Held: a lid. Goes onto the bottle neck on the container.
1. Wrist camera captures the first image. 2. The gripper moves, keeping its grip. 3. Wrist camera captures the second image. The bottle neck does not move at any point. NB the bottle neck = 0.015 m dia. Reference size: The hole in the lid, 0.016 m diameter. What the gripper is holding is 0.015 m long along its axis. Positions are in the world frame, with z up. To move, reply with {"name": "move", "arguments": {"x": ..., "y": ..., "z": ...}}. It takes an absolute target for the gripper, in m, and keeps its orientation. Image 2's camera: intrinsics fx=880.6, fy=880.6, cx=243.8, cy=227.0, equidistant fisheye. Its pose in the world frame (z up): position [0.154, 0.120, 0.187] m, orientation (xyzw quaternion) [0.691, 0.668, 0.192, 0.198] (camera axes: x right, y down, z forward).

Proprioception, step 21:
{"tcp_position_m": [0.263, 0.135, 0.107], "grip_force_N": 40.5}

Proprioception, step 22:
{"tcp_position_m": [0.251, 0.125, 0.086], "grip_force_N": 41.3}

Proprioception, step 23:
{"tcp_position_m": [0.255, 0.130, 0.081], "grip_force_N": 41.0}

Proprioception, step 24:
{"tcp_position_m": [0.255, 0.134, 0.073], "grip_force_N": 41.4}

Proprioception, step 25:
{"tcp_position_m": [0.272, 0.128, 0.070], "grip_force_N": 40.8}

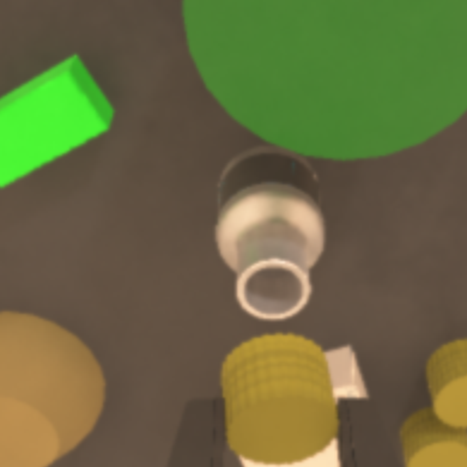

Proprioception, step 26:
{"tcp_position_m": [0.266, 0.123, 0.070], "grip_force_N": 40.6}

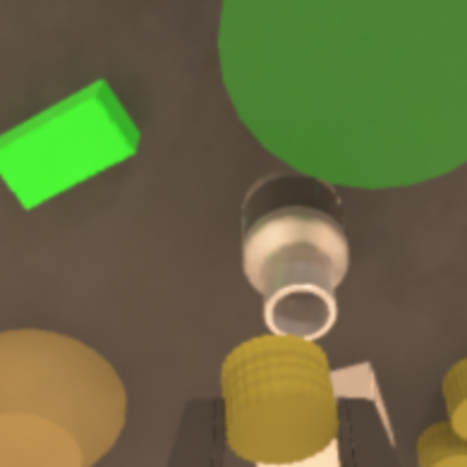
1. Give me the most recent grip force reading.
40.6 N

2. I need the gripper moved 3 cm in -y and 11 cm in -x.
{"name": "move", "arguments": {"x": 0.156, "y": 0.093, "z": 0.070}}
